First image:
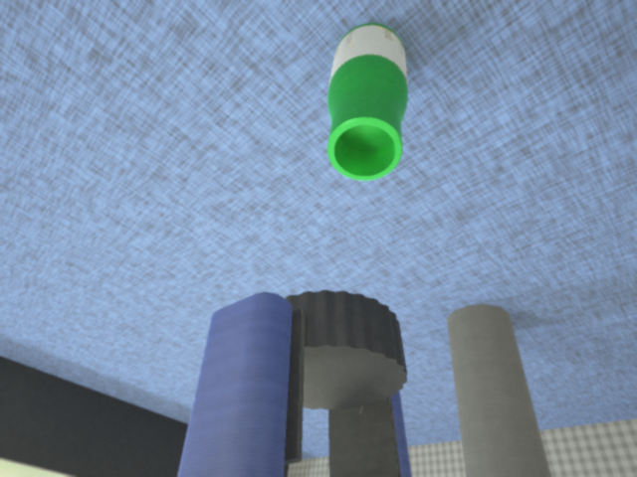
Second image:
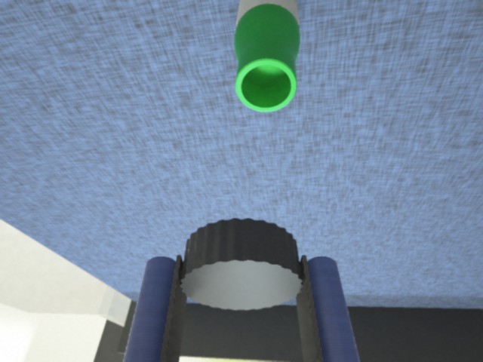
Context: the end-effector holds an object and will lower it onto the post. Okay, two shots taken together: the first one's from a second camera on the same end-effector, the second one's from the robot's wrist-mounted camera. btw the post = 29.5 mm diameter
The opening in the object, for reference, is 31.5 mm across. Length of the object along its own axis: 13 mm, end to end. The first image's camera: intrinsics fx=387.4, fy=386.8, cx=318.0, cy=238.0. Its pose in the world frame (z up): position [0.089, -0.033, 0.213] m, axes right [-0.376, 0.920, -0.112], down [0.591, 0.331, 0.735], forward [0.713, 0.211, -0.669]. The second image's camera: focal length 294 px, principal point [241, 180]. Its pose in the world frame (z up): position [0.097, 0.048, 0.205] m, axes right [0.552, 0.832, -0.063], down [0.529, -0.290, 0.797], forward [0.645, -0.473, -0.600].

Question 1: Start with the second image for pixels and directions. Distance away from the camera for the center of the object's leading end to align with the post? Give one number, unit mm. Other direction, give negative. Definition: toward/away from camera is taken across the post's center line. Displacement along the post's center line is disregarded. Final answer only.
-4
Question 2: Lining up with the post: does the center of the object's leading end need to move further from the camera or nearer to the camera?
nearer
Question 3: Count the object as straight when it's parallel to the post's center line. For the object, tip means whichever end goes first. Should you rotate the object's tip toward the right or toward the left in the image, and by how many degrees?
Toward the right, 4°
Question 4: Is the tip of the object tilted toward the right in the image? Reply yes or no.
no
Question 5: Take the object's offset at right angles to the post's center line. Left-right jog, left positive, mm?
-7 mm
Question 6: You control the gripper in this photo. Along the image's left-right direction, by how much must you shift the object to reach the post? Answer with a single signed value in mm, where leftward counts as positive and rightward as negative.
-7 mm
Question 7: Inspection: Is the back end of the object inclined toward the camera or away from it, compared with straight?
The back end is inclined 5° toward the camera.
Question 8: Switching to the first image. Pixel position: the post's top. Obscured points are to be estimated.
[364, 152]
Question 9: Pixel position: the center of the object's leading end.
[326, 331]
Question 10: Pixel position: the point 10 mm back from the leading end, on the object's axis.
[327, 370]
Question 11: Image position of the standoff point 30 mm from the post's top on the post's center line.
[361, 203]
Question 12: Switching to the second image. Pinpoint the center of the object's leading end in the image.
[241, 249]
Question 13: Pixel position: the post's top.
[265, 88]
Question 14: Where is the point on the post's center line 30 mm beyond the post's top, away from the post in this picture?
[264, 131]
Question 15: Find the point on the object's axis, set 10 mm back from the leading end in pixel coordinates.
[241, 279]
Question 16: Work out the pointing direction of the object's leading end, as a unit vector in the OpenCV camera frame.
[0.00, -0.74, 0.67]
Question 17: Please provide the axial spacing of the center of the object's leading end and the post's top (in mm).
81
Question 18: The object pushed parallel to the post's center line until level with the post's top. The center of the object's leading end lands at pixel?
[251, 94]
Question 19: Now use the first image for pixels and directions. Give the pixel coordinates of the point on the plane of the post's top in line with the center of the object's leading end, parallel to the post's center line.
[346, 144]
